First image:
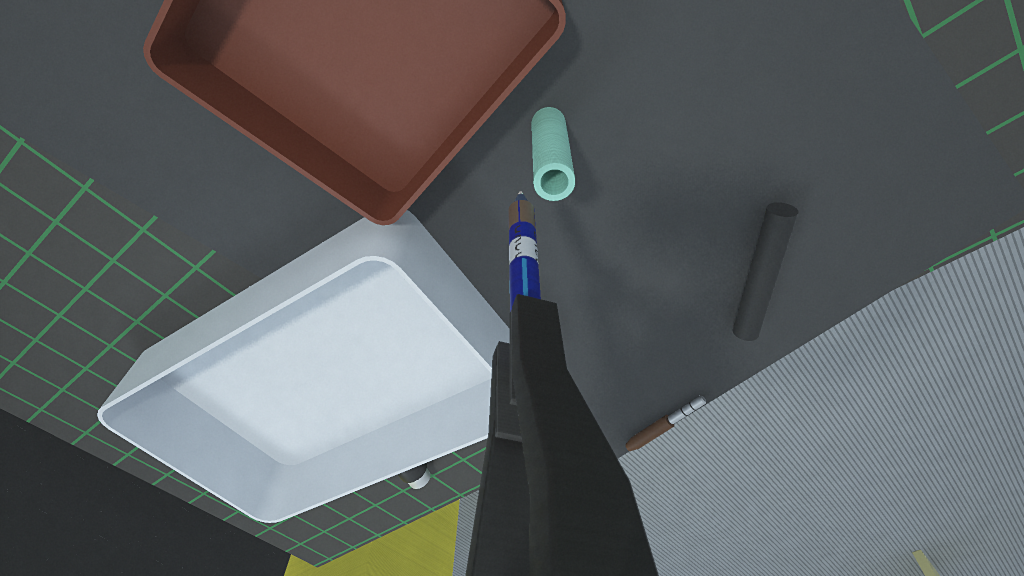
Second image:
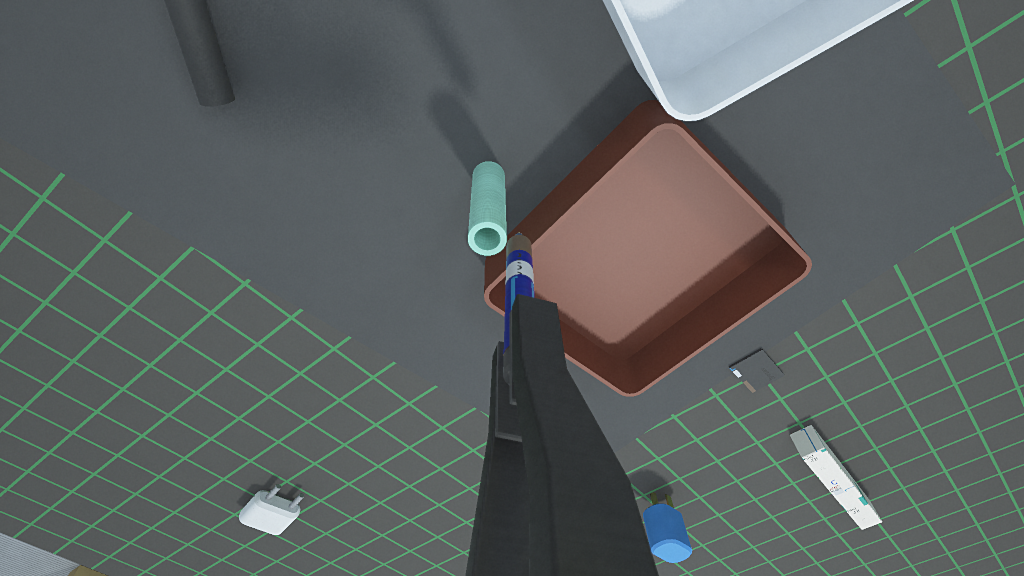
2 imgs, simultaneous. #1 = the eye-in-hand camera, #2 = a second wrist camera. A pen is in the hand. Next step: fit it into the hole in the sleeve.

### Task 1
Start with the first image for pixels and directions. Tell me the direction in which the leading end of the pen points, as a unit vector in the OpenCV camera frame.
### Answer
[-0.02, -0.68, 0.73]
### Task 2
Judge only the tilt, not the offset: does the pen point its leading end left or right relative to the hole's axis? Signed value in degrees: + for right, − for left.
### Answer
-1
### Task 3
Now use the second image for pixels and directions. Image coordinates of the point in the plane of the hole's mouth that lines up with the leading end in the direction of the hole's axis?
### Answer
(518, 231)
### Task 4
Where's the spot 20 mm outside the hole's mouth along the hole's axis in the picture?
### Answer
(486, 265)
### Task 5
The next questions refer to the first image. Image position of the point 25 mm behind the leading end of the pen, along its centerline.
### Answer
(522, 230)
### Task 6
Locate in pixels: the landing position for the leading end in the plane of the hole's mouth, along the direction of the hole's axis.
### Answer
(520, 190)
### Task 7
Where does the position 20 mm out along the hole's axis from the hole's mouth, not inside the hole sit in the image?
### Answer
(556, 206)
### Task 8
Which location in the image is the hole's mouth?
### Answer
(554, 182)
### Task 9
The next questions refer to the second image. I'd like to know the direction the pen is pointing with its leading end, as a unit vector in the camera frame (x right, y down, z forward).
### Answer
[0.00, -0.49, 0.87]
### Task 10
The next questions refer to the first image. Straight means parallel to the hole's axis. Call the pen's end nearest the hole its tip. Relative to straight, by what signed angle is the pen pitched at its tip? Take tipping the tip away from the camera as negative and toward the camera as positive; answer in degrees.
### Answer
+6°
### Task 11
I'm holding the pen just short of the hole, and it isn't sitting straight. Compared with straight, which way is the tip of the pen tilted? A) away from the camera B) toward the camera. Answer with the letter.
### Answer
B
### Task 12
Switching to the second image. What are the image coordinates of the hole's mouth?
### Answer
(487, 239)
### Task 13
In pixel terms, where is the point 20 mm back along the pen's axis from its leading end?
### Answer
(519, 254)
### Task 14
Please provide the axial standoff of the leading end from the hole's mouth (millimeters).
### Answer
1.6
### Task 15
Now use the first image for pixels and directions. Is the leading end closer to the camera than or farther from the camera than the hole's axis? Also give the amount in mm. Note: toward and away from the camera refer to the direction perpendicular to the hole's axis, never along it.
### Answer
2.7 mm farther
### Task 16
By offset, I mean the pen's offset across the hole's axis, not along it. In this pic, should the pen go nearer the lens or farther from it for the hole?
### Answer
Nearer
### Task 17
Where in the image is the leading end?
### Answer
(520, 192)
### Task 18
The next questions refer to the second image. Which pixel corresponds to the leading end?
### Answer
(518, 233)
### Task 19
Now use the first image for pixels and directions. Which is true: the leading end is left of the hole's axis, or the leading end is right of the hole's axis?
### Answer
Left
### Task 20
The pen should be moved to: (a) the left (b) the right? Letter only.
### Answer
b
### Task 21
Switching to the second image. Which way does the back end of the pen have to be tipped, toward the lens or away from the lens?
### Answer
Away from the lens
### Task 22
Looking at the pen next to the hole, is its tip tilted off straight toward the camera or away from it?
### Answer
Its tip is tilted off away from the camera.
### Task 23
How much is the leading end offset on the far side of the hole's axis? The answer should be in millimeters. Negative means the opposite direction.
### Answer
-3.6
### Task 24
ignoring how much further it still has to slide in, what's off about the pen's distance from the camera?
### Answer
it's too close
